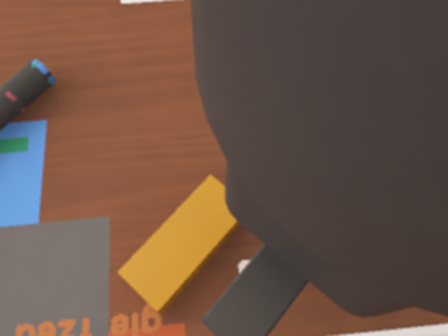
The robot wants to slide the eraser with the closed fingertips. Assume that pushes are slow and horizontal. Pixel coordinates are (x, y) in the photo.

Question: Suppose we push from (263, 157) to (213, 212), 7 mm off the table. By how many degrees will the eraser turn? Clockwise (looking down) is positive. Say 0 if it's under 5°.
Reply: 0
